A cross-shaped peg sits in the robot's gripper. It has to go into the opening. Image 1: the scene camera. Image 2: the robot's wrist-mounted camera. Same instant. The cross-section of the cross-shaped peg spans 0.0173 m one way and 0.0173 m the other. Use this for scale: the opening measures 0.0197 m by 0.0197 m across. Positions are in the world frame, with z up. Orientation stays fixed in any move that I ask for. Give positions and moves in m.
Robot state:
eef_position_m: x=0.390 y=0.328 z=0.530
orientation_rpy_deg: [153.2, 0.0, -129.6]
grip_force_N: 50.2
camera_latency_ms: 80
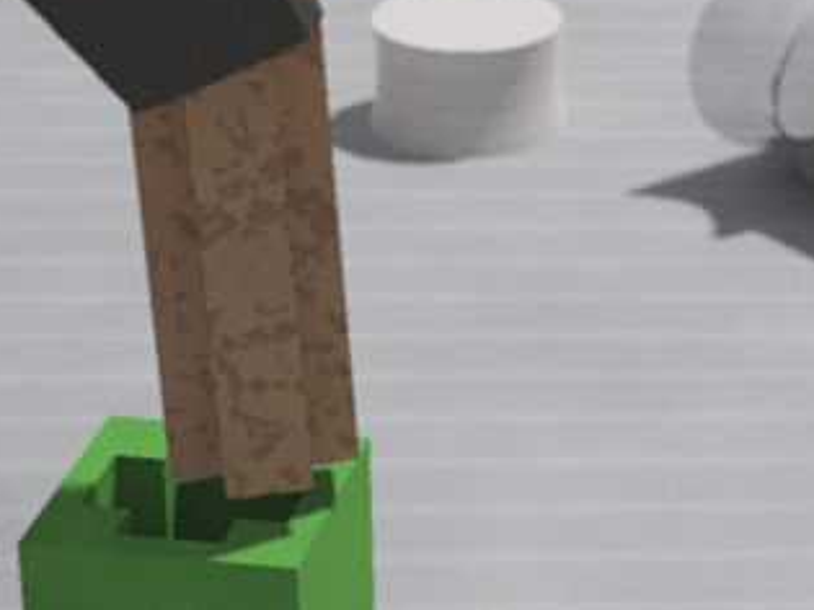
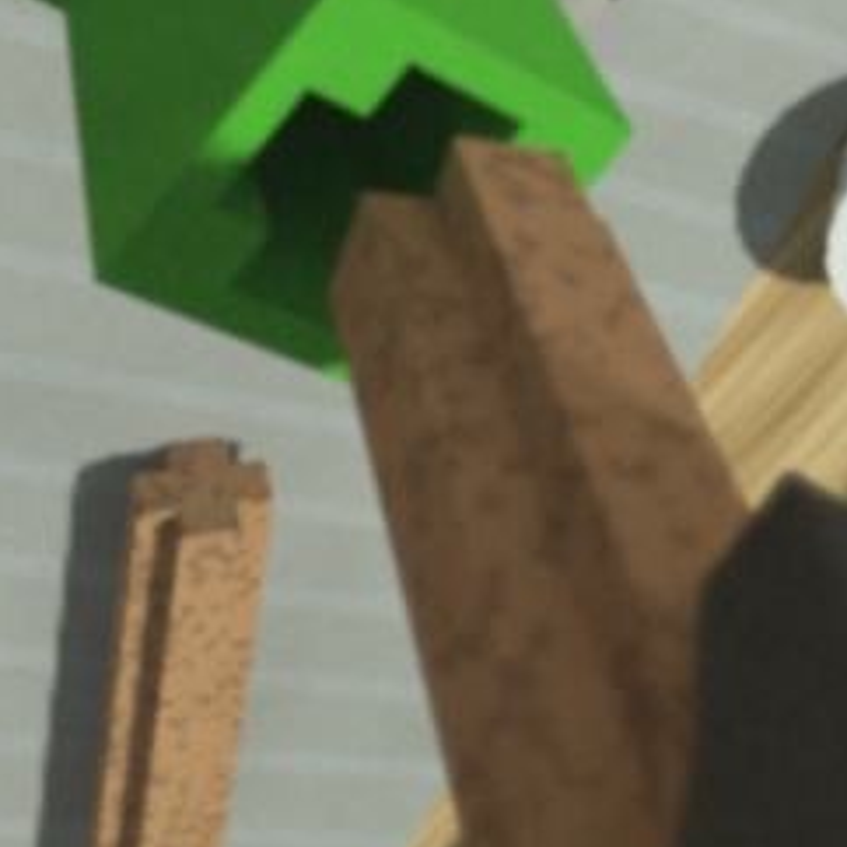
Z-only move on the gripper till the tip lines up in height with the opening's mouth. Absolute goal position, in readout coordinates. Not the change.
x=0.390 y=0.328 z=0.527
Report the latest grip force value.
50.2 N
